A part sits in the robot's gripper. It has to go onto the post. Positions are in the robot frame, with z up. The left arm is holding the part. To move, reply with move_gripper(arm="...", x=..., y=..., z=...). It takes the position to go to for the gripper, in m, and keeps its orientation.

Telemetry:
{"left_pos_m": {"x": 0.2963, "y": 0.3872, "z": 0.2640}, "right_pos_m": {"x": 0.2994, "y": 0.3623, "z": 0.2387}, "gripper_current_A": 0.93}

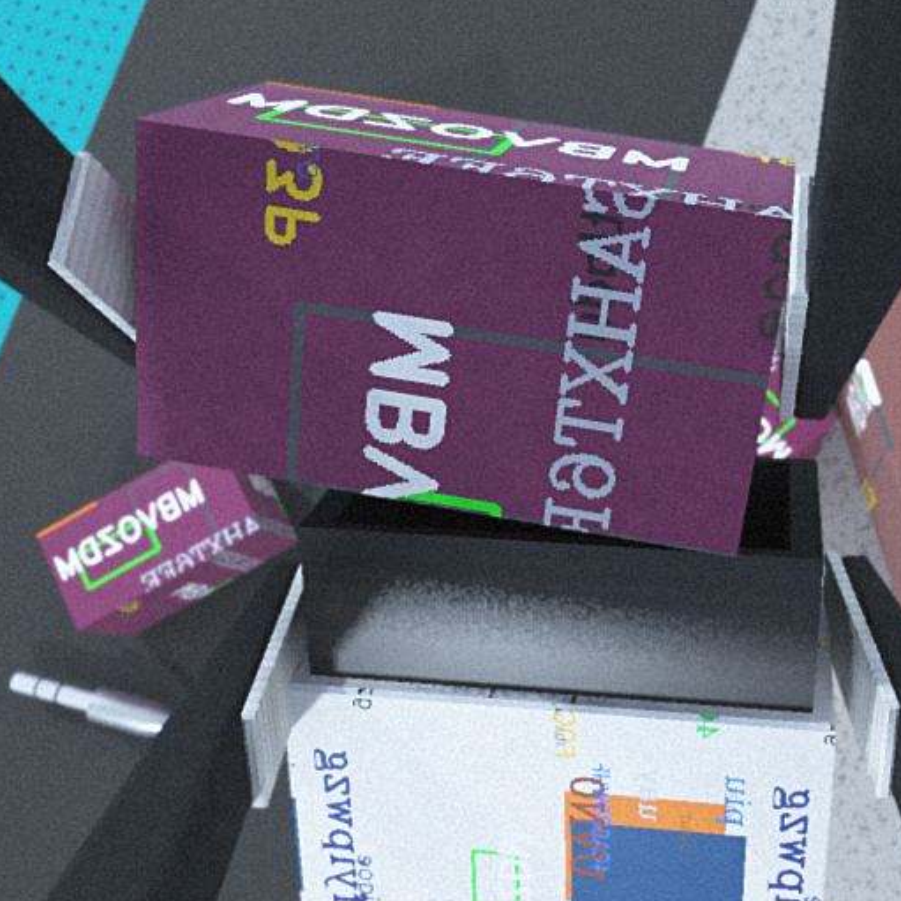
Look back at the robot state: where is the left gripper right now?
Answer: {"x": 0.2963, "y": 0.3872, "z": 0.2640}
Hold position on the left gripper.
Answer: move_gripper(arm="left", x=0.2963, y=0.3872, z=0.2640)
